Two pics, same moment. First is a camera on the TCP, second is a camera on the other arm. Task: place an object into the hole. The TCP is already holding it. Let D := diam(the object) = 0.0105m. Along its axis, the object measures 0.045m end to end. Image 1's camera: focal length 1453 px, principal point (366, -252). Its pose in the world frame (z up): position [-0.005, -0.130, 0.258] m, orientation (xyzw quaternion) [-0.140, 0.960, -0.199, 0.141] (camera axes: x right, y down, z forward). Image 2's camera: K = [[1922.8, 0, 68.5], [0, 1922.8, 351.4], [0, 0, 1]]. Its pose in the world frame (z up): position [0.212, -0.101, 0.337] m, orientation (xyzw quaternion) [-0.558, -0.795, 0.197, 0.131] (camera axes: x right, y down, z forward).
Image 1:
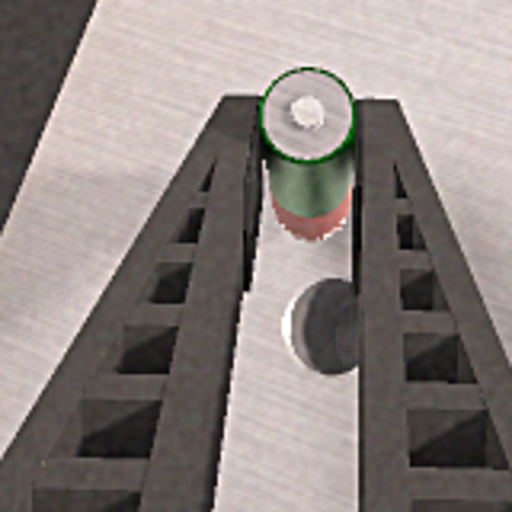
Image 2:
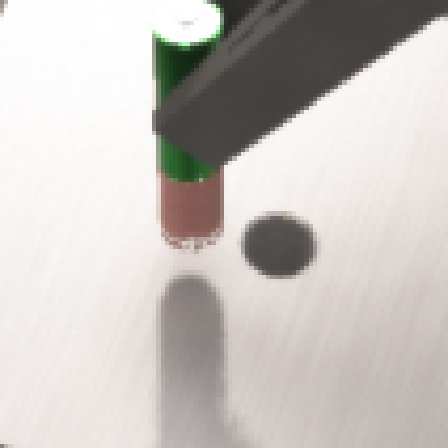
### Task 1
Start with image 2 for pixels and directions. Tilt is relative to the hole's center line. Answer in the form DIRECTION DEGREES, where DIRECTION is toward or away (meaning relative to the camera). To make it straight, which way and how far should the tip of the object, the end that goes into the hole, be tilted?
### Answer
away 13.2
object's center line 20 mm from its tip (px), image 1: (309, 166)
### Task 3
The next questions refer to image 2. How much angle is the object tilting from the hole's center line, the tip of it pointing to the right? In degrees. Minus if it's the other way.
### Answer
5.1
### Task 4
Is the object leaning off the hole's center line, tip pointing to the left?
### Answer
no
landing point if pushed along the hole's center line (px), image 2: (189, 251)
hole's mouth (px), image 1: (331, 325)
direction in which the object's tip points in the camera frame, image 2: [0.07, 0.66, 0.75]
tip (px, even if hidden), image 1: (311, 200)
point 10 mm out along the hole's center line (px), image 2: (284, 213)
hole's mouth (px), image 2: (279, 244)
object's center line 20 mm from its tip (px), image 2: (189, 140)
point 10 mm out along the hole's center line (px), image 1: (313, 320)
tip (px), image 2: (191, 229)
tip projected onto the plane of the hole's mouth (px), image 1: (323, 208)
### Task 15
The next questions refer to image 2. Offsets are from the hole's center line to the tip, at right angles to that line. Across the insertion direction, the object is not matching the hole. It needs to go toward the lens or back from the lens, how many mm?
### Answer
Back from the lens, 3 mm.
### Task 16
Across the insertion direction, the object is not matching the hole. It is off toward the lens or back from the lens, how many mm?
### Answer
Toward the lens, 3 mm.
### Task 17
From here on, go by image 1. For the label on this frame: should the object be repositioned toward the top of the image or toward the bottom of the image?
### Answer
Bottom
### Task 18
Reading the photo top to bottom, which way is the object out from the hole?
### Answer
Toward the top
